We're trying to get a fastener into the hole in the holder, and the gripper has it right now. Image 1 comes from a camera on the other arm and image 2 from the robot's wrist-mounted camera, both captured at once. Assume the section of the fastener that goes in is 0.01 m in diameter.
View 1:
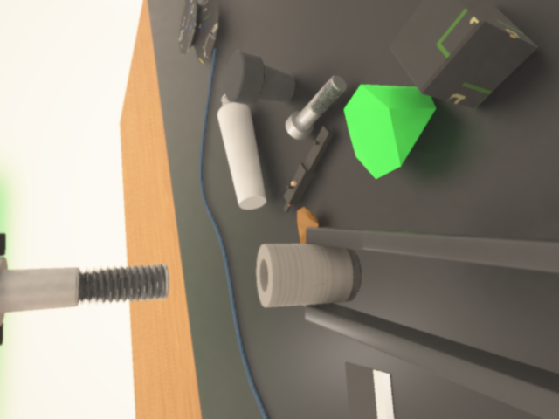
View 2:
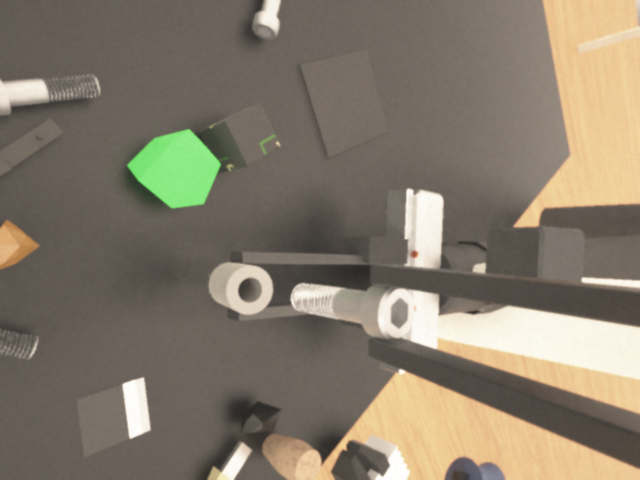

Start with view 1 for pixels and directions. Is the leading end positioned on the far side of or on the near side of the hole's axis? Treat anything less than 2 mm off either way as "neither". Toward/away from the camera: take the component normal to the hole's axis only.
Near side
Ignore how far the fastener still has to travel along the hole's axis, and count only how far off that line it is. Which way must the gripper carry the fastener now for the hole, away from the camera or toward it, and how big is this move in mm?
Away from the camera, 8 mm.
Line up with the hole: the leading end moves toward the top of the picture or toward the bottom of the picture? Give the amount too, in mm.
Up, 1 mm
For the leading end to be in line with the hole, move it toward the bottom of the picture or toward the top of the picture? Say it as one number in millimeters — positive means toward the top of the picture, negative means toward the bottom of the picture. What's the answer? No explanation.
+1
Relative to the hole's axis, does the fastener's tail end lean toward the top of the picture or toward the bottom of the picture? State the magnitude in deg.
Down, 1°
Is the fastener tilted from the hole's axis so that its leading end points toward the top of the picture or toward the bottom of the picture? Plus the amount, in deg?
Up, 1°
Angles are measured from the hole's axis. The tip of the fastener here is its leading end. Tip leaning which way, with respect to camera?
Away from the camera.
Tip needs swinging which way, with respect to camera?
Toward the camera.
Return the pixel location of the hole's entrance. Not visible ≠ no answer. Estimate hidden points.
(263, 275)
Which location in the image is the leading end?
(165, 281)
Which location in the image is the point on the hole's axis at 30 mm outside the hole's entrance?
(164, 279)
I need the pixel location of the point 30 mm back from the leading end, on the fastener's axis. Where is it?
(34, 289)
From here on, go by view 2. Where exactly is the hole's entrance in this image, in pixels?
(250, 290)
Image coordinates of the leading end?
(301, 297)
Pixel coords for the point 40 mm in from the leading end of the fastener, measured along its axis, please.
(389, 311)
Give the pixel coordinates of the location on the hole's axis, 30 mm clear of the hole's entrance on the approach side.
(280, 299)
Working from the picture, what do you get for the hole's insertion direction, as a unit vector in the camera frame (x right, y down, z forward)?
[-0.49, -0.01, 0.87]
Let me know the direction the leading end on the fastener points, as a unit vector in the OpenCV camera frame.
[-0.66, 0.00, 0.76]
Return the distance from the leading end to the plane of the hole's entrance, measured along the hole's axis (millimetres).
30 mm
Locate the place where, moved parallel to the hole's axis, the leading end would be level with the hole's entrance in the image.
(268, 288)
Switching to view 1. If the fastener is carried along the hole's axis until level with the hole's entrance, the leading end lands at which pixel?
(270, 277)
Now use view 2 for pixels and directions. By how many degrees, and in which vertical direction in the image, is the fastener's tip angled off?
4° down
